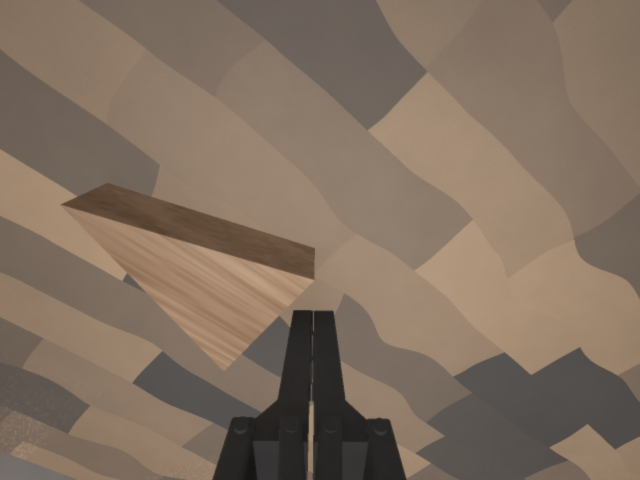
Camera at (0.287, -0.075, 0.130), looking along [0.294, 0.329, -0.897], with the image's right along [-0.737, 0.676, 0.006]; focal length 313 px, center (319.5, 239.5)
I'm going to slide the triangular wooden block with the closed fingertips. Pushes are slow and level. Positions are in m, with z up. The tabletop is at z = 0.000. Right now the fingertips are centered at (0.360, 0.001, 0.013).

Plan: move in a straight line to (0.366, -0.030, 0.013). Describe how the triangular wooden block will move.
It slides along with almost no turn.

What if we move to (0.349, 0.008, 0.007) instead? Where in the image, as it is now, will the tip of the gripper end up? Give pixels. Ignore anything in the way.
(339, 315)
